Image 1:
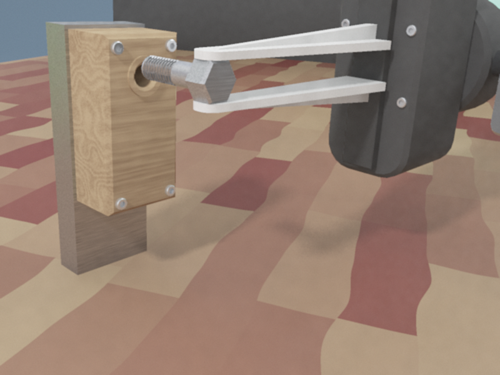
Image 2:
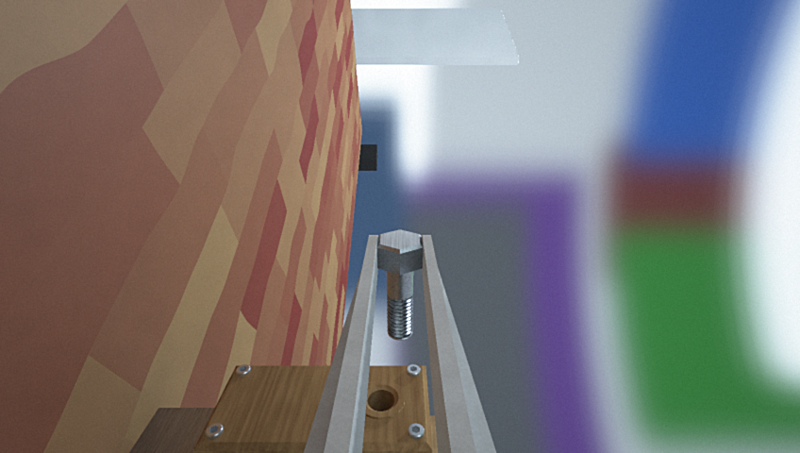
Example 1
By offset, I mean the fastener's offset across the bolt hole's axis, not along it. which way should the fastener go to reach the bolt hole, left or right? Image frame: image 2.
left

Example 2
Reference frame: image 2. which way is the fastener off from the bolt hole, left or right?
right

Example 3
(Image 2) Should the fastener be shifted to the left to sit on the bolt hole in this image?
Yes

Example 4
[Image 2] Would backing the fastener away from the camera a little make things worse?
Yes

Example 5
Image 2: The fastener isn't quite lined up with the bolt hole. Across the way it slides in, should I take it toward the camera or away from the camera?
toward
